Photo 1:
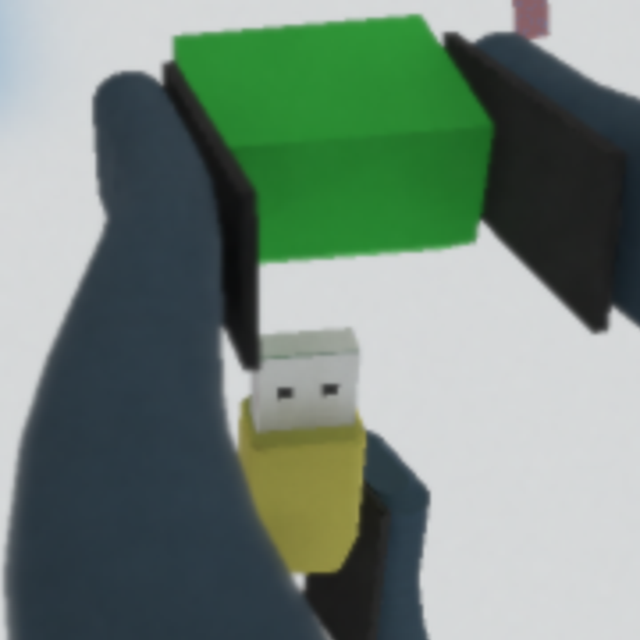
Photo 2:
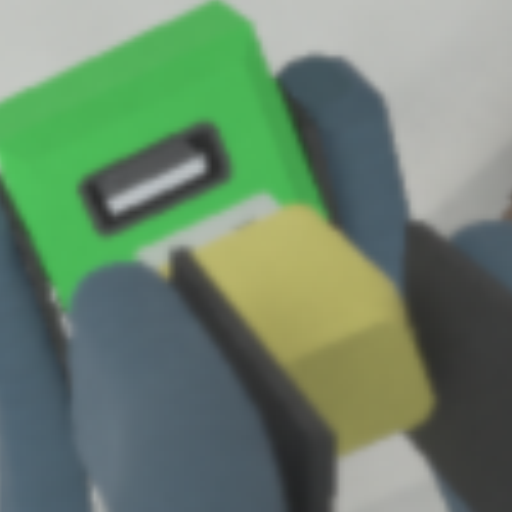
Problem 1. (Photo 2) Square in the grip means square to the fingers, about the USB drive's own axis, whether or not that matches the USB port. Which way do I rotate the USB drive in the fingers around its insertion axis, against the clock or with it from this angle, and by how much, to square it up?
With the clock, 19.7°

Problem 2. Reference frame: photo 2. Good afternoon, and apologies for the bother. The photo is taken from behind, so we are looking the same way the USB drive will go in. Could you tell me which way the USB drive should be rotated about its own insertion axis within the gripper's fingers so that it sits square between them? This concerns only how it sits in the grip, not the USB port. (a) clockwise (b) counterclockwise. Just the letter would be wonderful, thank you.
a
